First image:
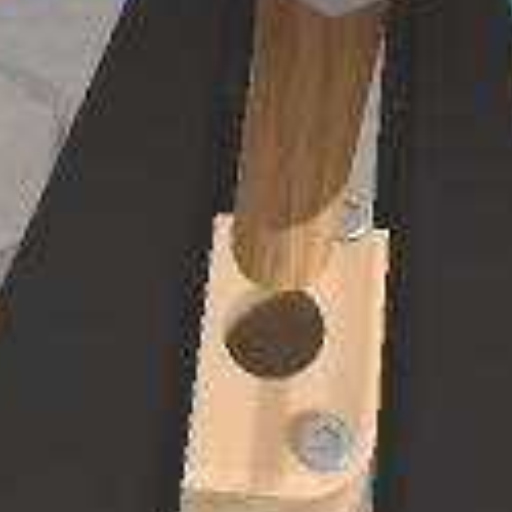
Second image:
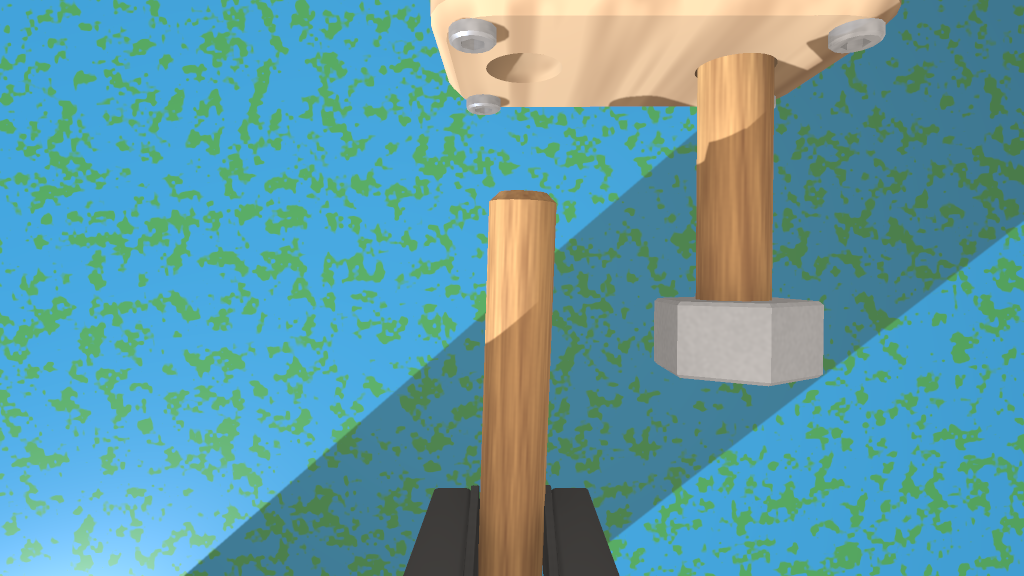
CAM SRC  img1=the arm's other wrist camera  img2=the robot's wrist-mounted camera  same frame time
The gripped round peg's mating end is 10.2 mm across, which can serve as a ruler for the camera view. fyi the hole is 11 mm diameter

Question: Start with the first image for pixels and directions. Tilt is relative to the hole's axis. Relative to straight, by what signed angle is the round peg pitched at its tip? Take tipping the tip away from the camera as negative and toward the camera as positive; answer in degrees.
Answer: +2°
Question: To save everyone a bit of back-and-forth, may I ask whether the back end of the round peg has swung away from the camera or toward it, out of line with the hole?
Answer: Away
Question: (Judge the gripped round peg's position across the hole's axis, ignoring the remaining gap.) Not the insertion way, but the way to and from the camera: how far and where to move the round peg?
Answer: 3 mm closer to the camera
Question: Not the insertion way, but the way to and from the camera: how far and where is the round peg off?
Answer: 3 mm too far from the camera
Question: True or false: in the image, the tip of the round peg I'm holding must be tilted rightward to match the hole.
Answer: True
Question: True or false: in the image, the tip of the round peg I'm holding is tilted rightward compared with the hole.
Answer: False
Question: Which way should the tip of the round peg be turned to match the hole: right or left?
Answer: Right
